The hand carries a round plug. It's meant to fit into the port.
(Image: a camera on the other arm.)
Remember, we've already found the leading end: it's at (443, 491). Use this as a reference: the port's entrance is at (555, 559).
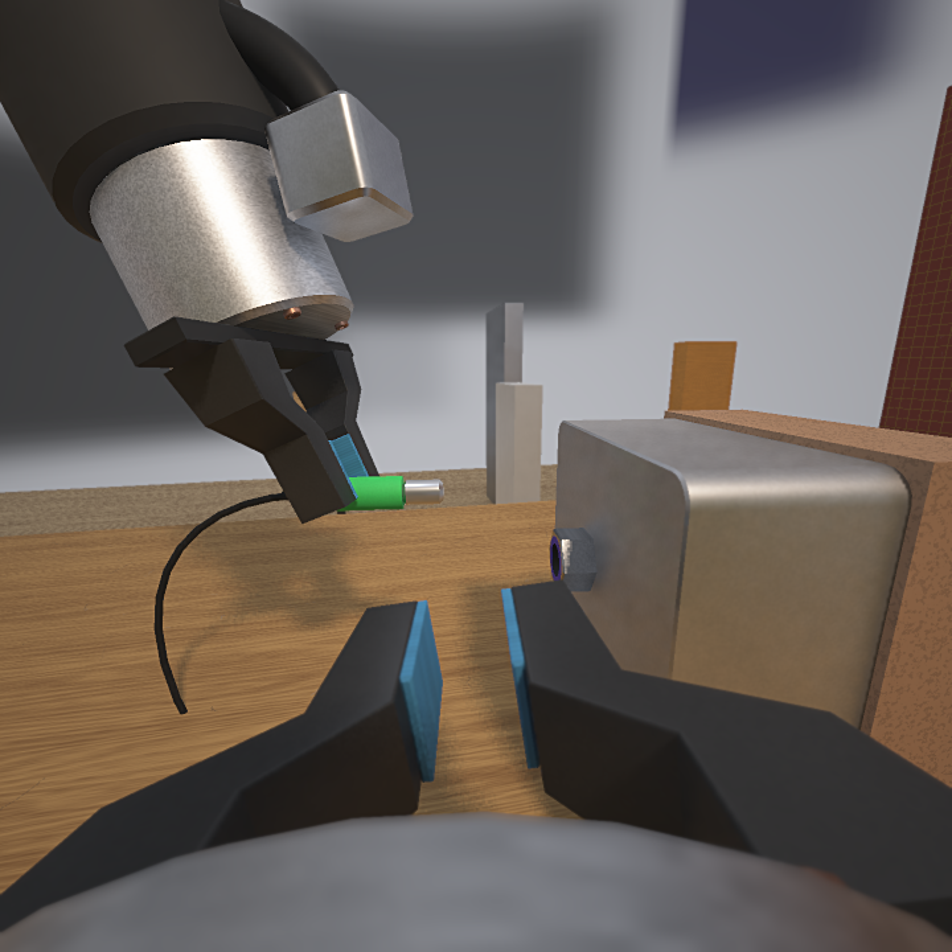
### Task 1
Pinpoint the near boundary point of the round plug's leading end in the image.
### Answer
(443, 491)

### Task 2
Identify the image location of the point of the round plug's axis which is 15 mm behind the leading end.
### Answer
(400, 492)

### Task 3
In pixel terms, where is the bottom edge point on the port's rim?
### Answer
(556, 576)

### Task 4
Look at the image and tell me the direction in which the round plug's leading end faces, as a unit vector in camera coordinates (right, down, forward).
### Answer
[1.00, -0.02, 0.05]

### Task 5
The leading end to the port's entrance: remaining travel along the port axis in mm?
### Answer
31.3 mm

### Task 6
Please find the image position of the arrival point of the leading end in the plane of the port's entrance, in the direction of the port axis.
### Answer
(532, 489)

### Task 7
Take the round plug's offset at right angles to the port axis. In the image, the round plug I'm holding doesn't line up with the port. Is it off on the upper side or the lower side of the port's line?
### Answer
upper

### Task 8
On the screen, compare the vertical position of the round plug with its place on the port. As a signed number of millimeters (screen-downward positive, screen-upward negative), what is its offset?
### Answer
-22.1 mm

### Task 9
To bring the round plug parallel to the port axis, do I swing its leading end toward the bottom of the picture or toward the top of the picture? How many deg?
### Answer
0.0°

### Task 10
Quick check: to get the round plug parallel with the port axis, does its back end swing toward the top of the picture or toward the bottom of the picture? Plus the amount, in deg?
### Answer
0.0°

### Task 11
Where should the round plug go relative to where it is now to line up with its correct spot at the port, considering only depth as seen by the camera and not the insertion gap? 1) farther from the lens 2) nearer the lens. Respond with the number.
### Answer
2

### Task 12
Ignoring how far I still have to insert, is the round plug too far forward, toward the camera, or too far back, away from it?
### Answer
It's too far back.

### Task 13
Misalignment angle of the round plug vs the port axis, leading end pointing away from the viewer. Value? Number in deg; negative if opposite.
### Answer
0.0

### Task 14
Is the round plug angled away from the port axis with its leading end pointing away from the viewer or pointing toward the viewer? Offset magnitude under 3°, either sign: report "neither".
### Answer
neither
